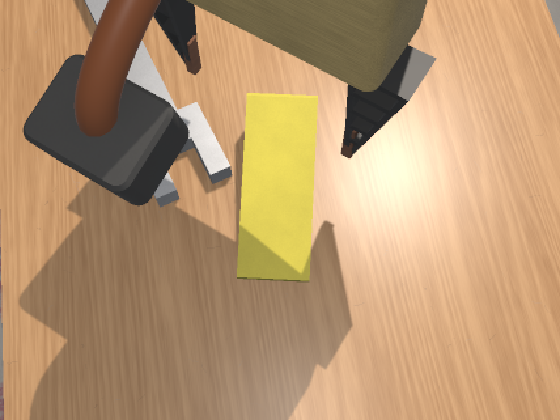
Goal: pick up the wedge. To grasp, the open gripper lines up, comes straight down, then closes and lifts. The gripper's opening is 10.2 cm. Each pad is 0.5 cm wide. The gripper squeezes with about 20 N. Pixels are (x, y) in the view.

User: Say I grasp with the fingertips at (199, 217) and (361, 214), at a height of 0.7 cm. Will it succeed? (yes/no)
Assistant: yes
